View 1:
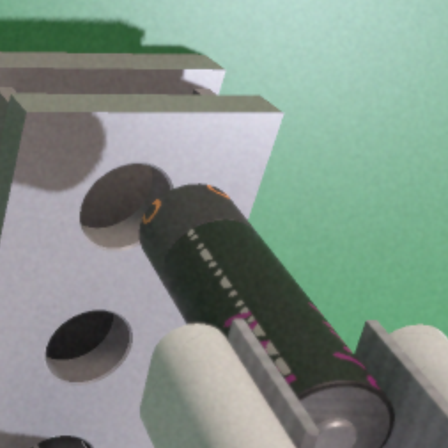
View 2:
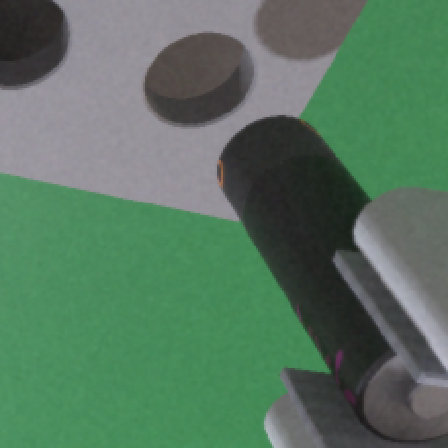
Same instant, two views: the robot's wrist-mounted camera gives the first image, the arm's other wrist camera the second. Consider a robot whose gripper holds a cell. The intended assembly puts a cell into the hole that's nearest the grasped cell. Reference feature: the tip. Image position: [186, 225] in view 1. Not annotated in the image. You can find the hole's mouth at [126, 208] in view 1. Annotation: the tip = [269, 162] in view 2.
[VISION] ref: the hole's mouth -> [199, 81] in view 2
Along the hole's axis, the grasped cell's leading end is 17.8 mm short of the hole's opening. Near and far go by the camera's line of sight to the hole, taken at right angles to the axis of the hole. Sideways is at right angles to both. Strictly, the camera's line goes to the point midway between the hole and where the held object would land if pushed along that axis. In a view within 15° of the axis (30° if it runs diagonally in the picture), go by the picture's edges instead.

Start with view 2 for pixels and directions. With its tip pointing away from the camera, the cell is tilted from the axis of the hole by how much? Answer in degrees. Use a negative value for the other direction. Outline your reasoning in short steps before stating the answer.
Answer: Tip at [269, 162]
50 mm back along its center line: [428, 392]
If it were straight, that would be at [388, 441]
The difference has a component of 32.1 px towards the camera
At about 6.23 px/mm, that's 32.1 / 6.23 = 5.2 mm
Its back end leans asin(5.2 / 50) = 6° that way, so its tip points away from the camera
Final answer: 6
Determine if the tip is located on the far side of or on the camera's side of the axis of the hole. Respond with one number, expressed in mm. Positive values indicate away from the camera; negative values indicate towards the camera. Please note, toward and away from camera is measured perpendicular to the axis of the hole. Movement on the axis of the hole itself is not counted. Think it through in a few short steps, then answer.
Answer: View 2: tip at [269, 162], hole at [199, 81]
View 1: tip at [186, 225], hole at [126, 208]
Let g be the gap along the axis, d the offset away from view 2's camera, and s the offset to the right in view 2
s ≈ 4.6 mm
In view 2 it looks 13.7 mm out along the axis: 0.58 g + 0.82 d - 0.02 s = 13.7
In view 1 it looks 4.7 mm across the axis (right is positive): 0.99 d + 0.1 s = 4.7
Solving: g = 17.7 mm, d = 4.3 mm
Final answer: 4.3
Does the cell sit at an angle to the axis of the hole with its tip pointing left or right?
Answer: Left
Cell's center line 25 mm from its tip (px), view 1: [247, 314]
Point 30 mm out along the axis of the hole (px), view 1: [213, 305]
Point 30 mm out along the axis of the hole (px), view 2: [247, 207]
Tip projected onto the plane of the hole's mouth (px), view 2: [239, 90]
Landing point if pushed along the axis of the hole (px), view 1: [136, 173]
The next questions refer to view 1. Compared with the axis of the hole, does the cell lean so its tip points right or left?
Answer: Right
